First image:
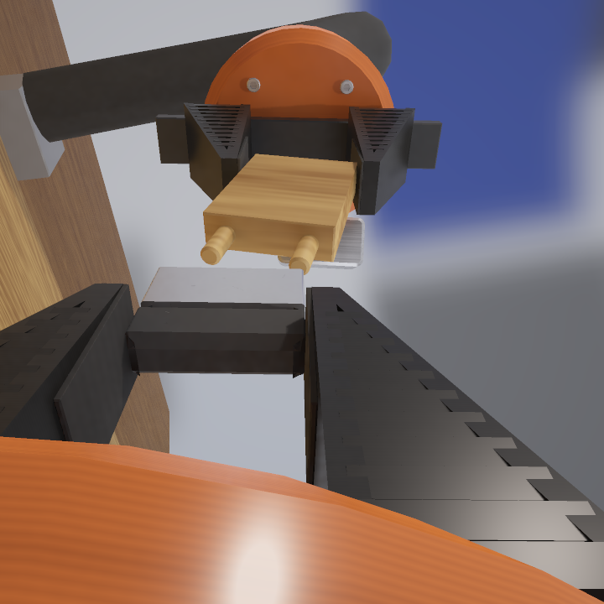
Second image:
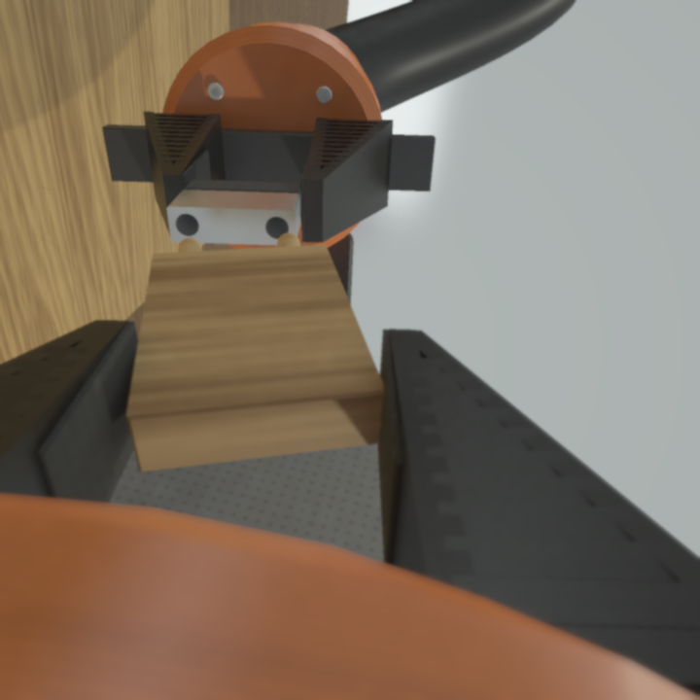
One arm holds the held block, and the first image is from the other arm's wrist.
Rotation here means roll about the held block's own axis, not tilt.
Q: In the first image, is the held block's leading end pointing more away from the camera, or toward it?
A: toward
